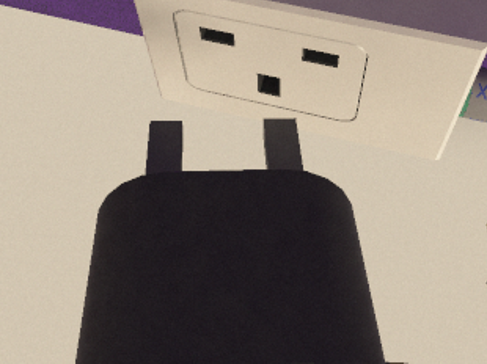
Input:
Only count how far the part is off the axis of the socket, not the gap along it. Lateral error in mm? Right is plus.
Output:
-3.9 mm
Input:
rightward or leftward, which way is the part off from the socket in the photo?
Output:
leftward
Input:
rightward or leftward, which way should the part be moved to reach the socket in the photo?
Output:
rightward
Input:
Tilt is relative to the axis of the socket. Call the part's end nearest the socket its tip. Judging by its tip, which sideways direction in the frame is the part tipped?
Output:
Left
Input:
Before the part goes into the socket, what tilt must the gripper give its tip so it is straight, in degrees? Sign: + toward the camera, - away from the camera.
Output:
+26°
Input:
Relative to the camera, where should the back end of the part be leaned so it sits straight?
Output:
Away from the camera
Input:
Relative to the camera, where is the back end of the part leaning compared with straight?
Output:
Toward the camera
